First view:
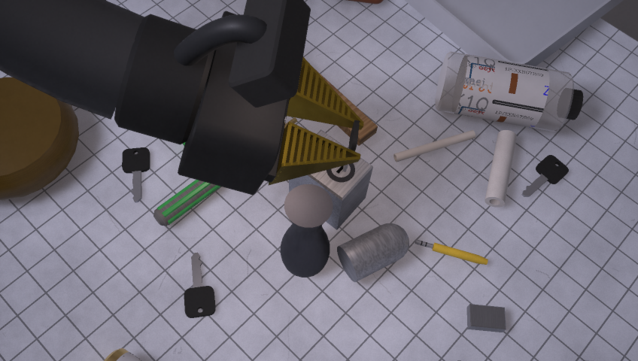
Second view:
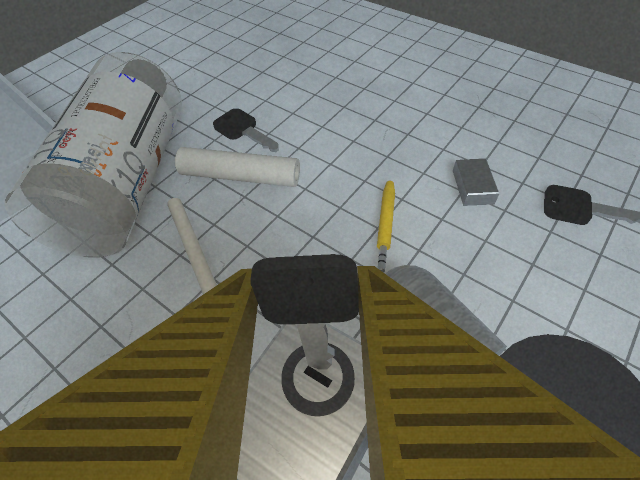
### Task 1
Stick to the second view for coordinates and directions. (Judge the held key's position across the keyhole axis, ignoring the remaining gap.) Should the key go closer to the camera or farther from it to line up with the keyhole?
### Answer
Closer
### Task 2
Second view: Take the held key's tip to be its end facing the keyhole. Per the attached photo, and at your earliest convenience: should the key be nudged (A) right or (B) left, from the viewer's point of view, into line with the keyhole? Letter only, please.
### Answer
B
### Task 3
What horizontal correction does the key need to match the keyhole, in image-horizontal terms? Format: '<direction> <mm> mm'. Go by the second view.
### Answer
left 1.8 mm
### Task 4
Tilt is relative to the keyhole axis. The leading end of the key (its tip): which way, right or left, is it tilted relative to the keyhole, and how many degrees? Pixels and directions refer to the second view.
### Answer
Right, 3°
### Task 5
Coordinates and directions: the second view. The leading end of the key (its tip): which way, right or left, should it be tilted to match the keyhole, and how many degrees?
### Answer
Left, 3°
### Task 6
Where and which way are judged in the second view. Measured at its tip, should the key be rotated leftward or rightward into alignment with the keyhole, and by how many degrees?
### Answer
Leftward, 3°
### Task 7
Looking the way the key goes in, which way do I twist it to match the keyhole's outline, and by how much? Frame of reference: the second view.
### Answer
Clockwise, 32°
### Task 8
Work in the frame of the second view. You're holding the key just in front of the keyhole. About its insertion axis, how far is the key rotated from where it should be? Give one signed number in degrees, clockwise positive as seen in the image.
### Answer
-32°
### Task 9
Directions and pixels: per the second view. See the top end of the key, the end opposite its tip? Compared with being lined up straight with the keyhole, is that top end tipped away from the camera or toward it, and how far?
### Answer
Away from the camera, 4 degrees.
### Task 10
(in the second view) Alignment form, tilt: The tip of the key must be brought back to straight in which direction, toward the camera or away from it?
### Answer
The tip must be brought back 4° away from the camera.
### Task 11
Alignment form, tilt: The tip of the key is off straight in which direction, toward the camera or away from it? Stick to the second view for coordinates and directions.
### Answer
The tip is off straight by 4° toward the camera.
